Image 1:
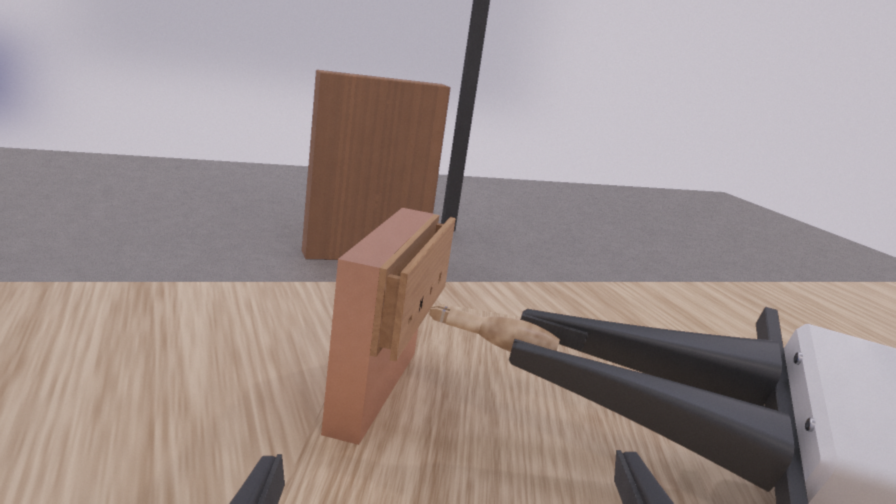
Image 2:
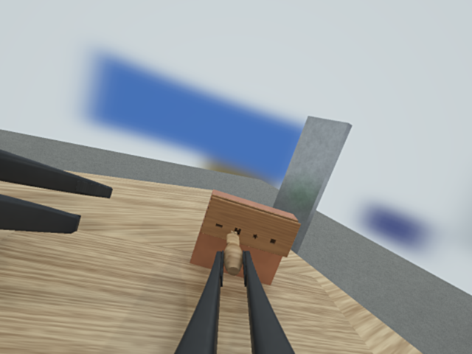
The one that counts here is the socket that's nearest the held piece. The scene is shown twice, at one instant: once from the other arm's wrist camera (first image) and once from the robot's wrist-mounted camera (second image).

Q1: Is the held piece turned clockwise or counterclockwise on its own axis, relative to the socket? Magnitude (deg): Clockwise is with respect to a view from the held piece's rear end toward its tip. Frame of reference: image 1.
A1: Can't tell exactly from this view: somewhere between 32 degrees clockwise and 5 degrees counterclockwise. I'd look again from closer, or from another side.
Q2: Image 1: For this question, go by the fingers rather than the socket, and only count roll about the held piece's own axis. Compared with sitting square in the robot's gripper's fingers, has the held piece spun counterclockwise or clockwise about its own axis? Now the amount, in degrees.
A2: Hard to tell from this view: somewhere between 43 degrees clockwise and 6 degrees clockwise. A closer look or another angle would help.
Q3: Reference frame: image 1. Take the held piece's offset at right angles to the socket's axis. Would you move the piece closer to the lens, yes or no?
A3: No
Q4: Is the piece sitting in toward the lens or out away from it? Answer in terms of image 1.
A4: in
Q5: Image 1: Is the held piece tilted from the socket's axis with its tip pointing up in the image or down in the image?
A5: Up
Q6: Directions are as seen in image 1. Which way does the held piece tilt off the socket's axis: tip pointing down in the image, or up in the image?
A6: Up
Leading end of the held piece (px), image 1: (430,310)
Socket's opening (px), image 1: (421,303)
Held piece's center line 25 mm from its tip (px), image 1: (488,327)
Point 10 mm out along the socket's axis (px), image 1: (444,309)
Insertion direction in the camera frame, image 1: [-0.97, -0.20, 0.16]
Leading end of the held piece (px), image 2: (232,232)
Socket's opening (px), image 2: (237,231)
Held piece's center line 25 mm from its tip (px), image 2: (233,247)
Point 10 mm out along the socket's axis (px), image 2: (237,236)
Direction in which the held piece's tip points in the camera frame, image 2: [0.00, -0.30, 0.95]
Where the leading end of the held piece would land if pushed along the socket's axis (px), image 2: (232,229)
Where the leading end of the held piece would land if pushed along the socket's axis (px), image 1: (418,307)
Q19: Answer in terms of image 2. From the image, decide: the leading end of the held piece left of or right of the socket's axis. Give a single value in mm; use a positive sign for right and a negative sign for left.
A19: -4.1
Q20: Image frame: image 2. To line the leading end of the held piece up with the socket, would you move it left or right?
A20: Right
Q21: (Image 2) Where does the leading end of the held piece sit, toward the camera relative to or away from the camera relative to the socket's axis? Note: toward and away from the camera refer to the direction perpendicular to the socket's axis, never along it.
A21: Toward
